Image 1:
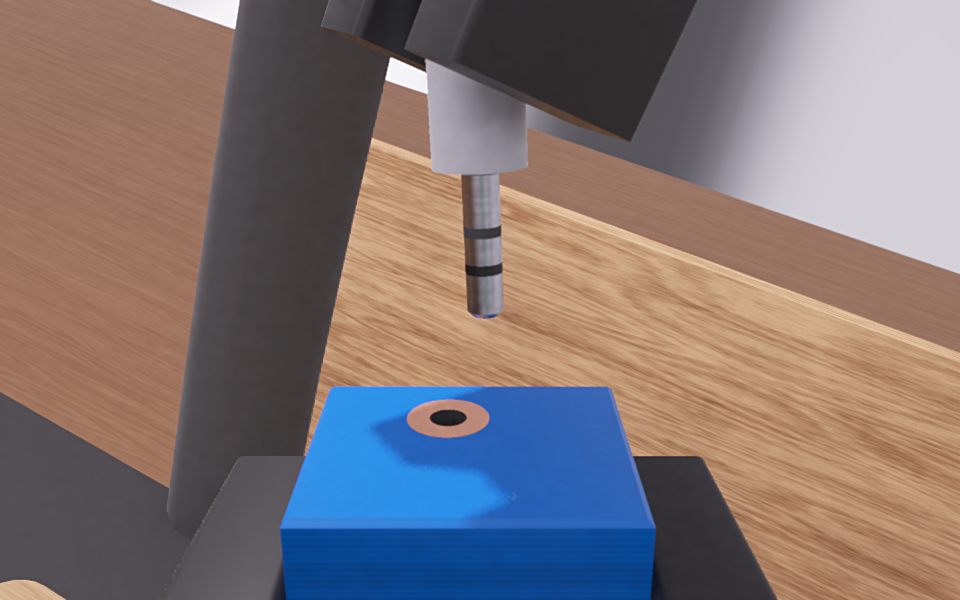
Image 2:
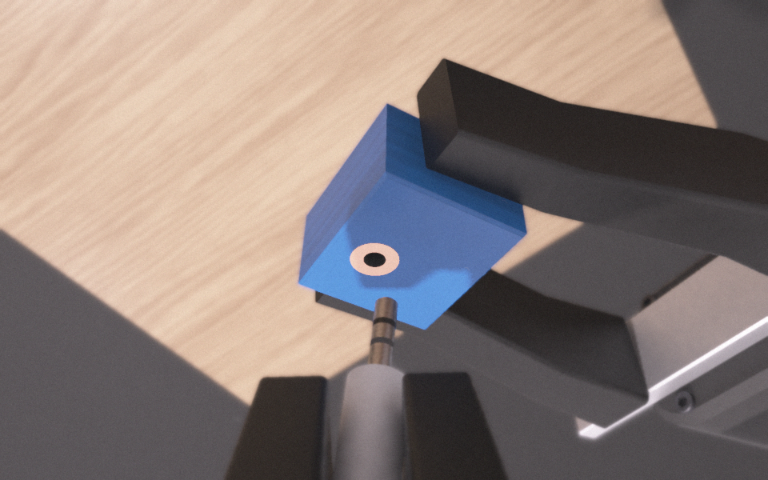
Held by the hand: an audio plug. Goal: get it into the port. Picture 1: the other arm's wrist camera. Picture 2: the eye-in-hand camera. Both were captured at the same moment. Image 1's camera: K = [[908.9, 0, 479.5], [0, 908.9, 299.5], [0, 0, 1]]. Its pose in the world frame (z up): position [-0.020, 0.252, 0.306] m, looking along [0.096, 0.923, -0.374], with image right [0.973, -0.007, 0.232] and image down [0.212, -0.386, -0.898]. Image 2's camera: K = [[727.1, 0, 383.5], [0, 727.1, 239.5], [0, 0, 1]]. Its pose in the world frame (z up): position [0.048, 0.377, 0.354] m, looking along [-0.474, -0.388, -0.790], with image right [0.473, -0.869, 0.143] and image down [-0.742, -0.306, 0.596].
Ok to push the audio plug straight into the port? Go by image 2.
Not yet. Swing the audio plug's rear end 4 degrees right, pivoting on its leading end. Move the audio plug 2.1 mm left and 3.1 mm away from the camera. Then slide it straight in.
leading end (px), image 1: (485, 314)
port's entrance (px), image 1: (448, 418)
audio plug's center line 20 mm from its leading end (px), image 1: (476, 100)
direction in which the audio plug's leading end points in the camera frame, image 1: [0.04, 0.96, 0.28]
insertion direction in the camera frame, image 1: [0.00, 0.94, 0.34]
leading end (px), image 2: (386, 301)
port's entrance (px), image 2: (374, 259)
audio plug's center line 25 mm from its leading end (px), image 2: (369, 455)
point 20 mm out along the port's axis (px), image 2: (371, 362)
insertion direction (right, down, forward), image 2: [0.02, -0.74, 0.68]
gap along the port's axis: 11.1 mm
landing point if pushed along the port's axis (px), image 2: (387, 247)
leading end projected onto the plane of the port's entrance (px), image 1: (485, 419)

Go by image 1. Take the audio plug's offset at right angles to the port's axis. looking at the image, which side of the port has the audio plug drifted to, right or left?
right

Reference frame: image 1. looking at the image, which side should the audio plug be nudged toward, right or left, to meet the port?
left
